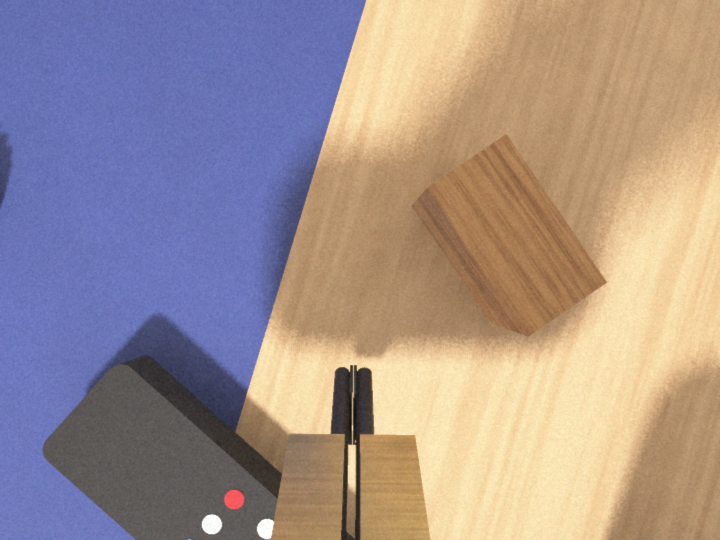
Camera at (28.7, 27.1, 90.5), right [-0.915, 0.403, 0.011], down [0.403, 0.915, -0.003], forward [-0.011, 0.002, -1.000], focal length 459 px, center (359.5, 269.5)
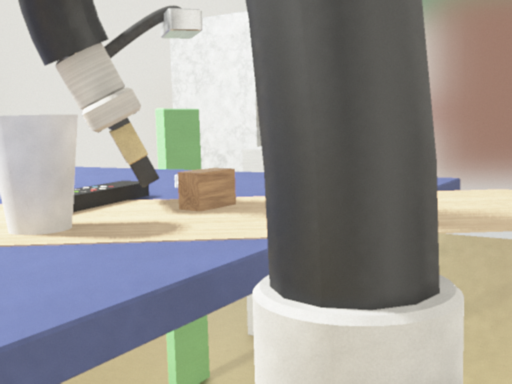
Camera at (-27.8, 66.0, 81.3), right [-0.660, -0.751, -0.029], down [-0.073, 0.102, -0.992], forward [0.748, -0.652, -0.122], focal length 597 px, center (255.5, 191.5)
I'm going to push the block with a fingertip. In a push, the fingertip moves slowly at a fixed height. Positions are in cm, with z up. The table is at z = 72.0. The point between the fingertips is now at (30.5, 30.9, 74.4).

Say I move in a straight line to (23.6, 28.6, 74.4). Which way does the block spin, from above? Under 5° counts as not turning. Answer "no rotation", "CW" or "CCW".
CCW

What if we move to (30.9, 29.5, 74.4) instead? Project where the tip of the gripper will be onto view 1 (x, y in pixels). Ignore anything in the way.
(325, 359)

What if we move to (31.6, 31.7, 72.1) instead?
(336, 404)
